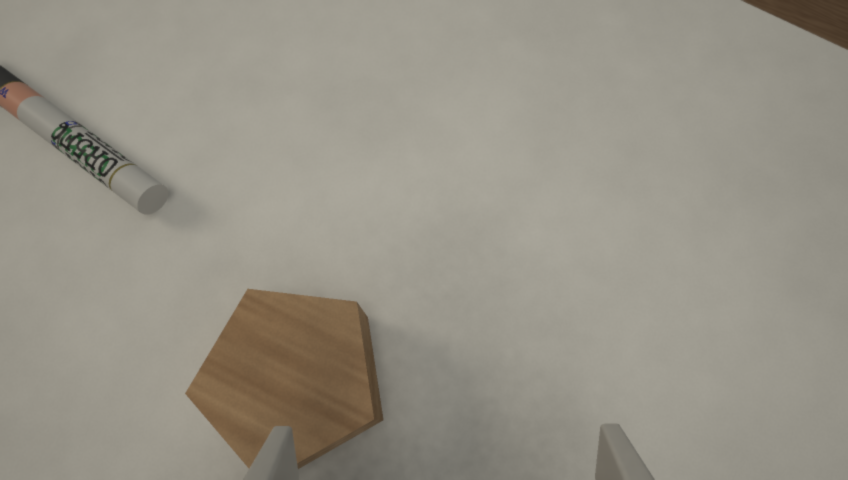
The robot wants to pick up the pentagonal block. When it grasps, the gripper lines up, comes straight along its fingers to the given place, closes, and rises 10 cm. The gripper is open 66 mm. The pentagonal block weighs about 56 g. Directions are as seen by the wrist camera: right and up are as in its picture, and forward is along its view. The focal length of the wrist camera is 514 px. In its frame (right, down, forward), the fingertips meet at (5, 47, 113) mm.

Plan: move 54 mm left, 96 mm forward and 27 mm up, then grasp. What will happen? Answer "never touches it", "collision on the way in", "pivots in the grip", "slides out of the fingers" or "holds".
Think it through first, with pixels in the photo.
Open fingertips: (222, 290) and (383, 287)
Their height above the table: 17 mm
Way in: clear.
The fingers overlap it by 23 mm from their tips.
Width at the pads: 49 mm
Once gripped, the pads press on it about 20° from head-on.
Weight: about 56 g
Center of mass: (296, 377)
The pads can hold that.
Answer: holds

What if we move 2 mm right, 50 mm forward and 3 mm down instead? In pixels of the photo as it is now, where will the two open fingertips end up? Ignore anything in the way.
(340, 398) and (549, 396)

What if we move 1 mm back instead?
(294, 455) and (598, 454)

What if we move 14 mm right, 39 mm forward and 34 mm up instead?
(376, 283) and (601, 279)

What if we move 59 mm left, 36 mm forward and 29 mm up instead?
(121, 304) and (347, 300)

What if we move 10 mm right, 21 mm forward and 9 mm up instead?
(353, 385) and (607, 383)
